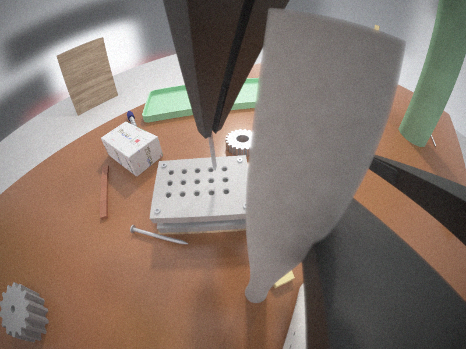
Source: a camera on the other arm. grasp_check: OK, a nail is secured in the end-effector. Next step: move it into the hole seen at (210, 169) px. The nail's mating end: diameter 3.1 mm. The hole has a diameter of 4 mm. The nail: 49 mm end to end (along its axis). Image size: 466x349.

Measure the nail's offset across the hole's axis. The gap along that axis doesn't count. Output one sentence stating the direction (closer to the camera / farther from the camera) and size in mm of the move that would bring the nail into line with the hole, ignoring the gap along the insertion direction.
Move it 7.7 mm farther from the camera.

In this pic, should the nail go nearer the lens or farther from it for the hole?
Farther

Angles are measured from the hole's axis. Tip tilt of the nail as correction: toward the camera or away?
As correction, the tip should be tilted 11° away from the camera.

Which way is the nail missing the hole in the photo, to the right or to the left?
It's missing it to the right.

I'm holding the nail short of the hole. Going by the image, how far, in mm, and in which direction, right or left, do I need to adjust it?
3.3 mm, left
